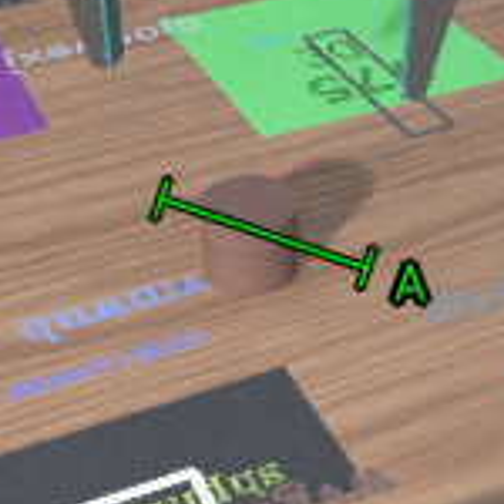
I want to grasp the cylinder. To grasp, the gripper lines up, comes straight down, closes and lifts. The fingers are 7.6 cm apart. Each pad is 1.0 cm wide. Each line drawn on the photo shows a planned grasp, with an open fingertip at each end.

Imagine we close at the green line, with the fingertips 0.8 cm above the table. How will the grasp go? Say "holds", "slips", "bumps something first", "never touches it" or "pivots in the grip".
holds
